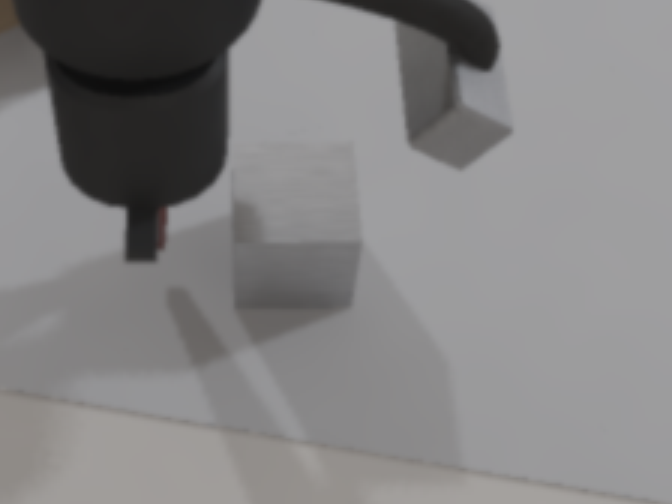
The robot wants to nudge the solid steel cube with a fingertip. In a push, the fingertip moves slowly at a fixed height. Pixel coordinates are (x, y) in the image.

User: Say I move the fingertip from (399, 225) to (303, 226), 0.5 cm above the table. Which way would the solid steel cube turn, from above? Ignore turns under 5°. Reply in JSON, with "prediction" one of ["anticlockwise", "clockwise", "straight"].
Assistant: {"prediction": "anticlockwise"}

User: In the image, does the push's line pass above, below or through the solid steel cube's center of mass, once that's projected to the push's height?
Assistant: Above it

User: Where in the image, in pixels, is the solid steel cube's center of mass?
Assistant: (292, 226)

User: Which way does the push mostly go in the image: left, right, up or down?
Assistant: left
